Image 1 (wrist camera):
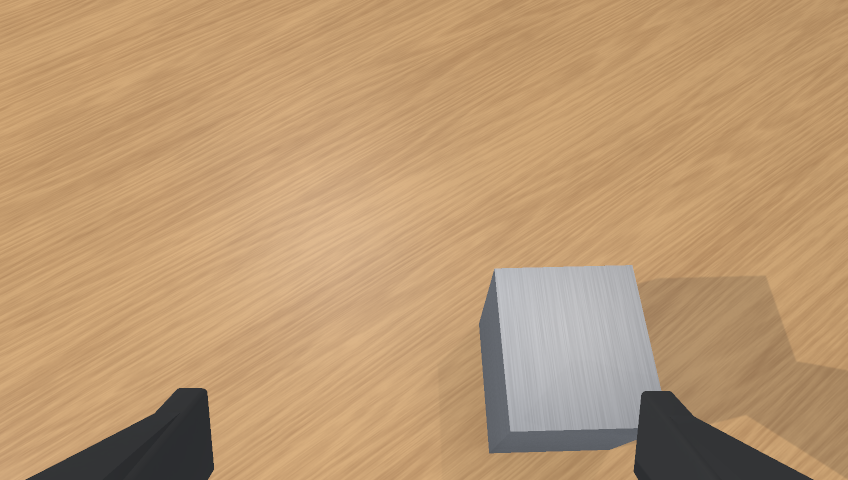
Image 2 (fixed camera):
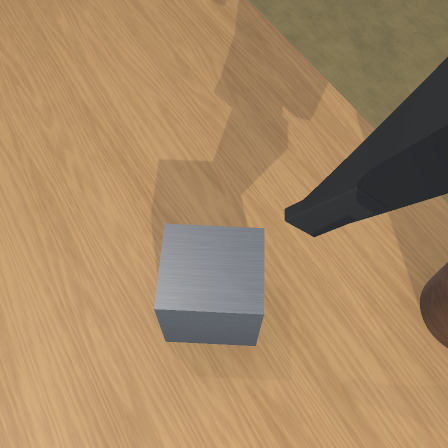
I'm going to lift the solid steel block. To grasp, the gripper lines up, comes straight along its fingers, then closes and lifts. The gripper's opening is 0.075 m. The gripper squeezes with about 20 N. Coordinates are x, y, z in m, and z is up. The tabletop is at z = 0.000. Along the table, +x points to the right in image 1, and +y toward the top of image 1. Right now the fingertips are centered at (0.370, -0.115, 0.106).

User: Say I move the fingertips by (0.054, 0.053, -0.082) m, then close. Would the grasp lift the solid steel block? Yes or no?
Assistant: Yes
